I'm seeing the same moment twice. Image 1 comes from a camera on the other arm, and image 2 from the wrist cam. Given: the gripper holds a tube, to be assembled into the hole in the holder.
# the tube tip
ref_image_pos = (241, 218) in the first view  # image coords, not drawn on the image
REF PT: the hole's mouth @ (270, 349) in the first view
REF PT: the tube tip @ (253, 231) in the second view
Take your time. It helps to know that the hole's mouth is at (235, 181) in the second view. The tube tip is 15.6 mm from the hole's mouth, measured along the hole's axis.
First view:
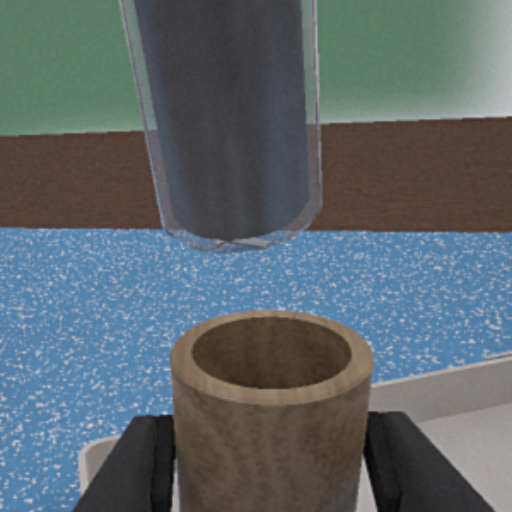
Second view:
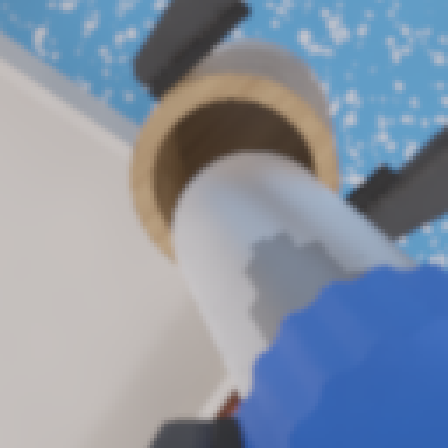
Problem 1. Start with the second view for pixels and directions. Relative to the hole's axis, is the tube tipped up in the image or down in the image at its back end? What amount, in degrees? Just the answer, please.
Up, 1°
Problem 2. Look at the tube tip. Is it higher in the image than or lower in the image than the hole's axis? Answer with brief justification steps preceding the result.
Tip at (253, 231), hole at (235, 181)
Gap along the axis ≈ 15.6 mm
Pushed straight in, it lands at (257, 202)
Its miss has a component of 20.9 px down in the image
Scale that way ≈ 8.69 px/mm
Offset = 20.9 / 8.69 = 2.4 mm
=> Lower
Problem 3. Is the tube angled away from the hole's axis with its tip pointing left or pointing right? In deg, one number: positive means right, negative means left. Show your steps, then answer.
Tip at (253, 231)
50 mm back along its center line: (357, 367)
If it were straight, that would be at (230, 381)
The difference has a component of 127.5 px right
At about 14.09 px/mm, that's 127.5 / 14.09 = 9.0 mm
Its back end leans asin(9.0 / 50) = 10° that way, so its tip points left
=> -10
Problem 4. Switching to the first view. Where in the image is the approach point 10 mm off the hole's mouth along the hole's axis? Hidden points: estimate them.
(273, 268)
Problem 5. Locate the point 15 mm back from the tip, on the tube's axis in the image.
(224, 63)
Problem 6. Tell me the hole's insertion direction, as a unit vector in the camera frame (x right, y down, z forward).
[0.02, 0.83, 0.55]
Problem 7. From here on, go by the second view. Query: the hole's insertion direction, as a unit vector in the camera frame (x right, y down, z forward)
[-0.01, -0.35, 0.94]
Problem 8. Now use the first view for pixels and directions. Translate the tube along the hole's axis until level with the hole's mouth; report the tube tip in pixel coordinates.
(241, 351)
